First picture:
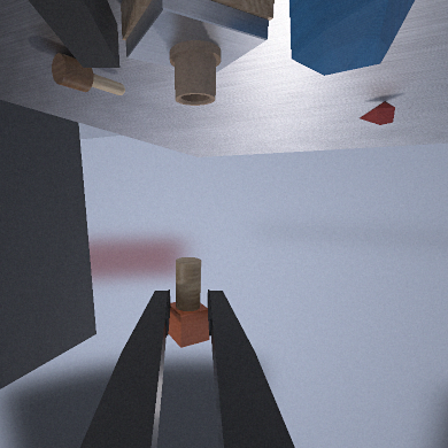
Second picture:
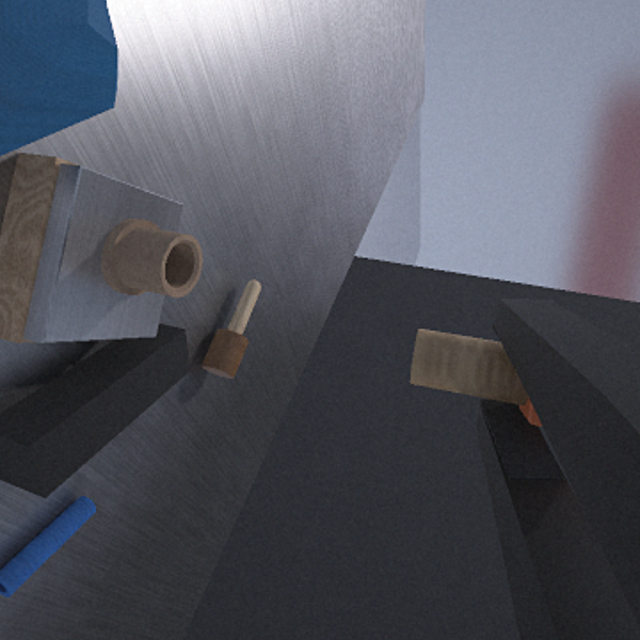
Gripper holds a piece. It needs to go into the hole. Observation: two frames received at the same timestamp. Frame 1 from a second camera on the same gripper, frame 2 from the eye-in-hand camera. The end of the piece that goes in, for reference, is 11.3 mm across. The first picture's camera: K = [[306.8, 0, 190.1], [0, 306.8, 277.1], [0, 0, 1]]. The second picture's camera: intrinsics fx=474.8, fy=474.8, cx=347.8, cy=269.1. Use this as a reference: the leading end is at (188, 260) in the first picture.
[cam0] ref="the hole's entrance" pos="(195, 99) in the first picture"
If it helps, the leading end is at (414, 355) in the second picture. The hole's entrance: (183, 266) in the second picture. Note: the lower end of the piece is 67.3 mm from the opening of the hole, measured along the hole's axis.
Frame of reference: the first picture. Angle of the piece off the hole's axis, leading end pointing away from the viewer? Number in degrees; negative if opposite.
-5
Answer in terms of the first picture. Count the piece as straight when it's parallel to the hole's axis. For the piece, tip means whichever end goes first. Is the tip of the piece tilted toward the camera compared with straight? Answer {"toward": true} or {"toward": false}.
{"toward": true}
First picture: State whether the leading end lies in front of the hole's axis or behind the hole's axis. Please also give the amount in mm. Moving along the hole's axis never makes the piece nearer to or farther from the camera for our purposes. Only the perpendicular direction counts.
14.0 mm in front
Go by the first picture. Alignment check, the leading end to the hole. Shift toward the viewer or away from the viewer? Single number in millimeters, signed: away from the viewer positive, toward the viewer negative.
14.0
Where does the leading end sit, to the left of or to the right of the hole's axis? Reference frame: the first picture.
Left
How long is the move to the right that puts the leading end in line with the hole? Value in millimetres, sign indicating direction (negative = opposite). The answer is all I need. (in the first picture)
2.8
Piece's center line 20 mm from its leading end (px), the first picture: (188, 302)
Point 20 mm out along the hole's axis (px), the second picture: (247, 278)
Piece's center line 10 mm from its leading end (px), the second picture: (464, 364)
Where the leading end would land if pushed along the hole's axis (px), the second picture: (148, 297)
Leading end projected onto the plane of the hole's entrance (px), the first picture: (188, 88)
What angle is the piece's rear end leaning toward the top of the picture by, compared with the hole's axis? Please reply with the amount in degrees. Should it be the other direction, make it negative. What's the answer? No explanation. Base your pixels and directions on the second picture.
2
